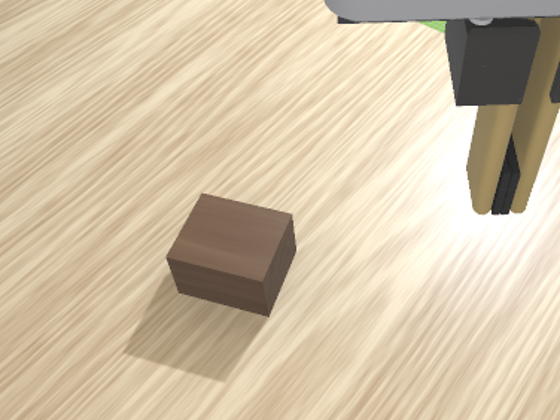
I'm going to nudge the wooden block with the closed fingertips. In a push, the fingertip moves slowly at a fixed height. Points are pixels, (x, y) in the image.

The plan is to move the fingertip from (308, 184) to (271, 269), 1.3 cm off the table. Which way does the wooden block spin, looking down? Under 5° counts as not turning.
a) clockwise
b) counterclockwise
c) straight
a
